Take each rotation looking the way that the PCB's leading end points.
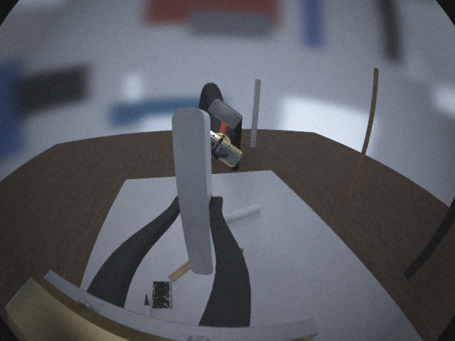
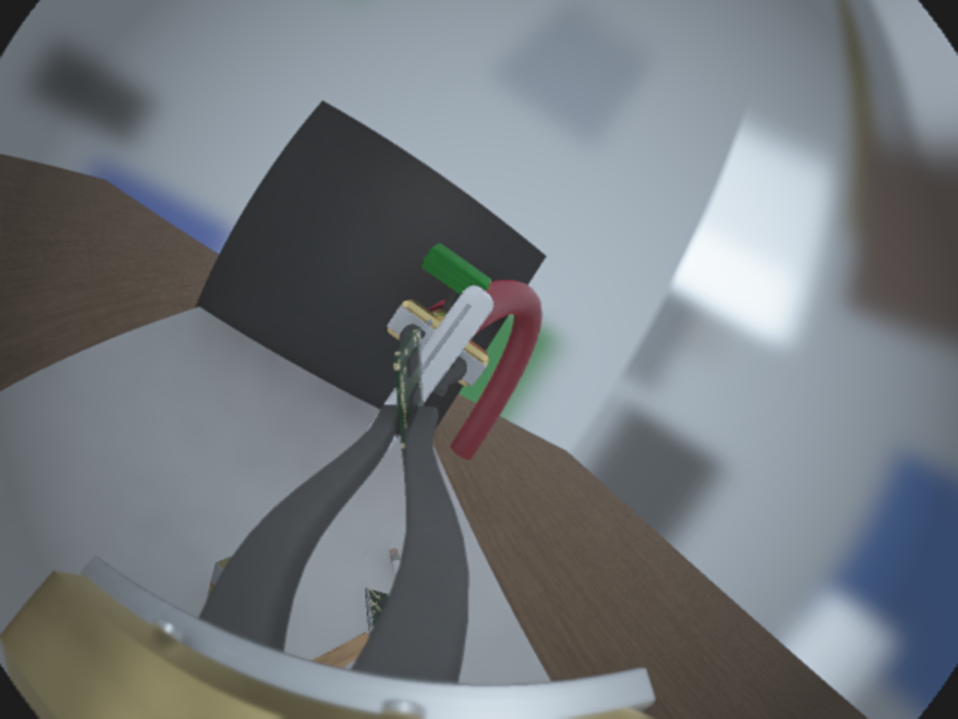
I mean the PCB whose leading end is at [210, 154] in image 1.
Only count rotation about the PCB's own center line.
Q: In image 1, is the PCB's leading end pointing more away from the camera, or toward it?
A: toward
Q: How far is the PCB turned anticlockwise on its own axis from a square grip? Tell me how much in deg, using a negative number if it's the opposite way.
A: 0.1
